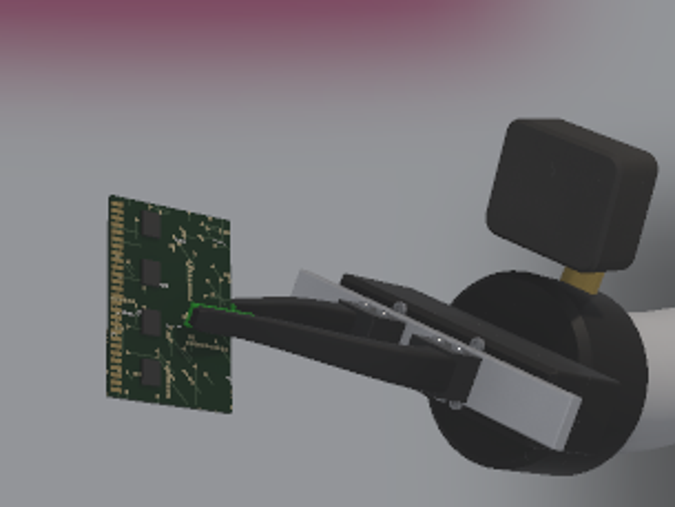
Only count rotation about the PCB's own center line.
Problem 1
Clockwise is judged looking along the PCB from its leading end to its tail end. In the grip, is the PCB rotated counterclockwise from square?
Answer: yes
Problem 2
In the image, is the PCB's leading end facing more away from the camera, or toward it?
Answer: toward
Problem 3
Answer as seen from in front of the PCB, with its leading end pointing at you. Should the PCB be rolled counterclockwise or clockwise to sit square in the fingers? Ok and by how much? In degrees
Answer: 30° clockwise
